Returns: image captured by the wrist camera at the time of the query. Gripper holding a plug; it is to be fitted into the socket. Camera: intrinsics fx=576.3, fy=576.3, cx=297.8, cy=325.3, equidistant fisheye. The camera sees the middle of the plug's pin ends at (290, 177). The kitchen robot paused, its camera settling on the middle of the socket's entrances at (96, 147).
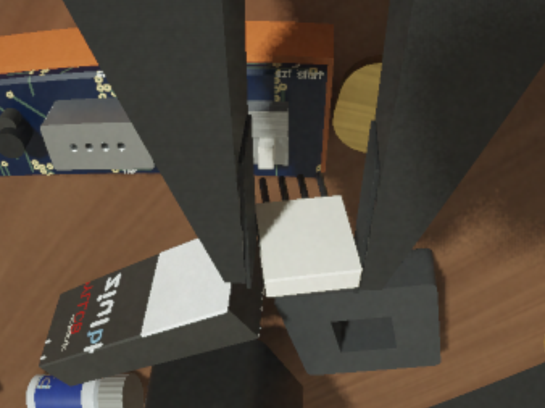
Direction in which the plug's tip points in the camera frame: [-0.16, -0.84, 0.53]
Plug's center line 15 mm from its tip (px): (304, 238)
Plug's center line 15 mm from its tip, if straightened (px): (286, 238)
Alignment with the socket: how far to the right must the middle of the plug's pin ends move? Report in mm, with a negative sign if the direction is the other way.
-37.9
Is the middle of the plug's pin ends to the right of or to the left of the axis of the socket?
Right
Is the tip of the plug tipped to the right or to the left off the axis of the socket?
Left
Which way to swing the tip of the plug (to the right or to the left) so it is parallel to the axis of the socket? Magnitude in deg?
11° right
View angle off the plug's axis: 44°
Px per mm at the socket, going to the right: 4.7
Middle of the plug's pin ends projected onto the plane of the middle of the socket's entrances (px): (293, 148)
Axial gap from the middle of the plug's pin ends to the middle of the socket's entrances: 8.4 mm
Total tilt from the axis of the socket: 12°
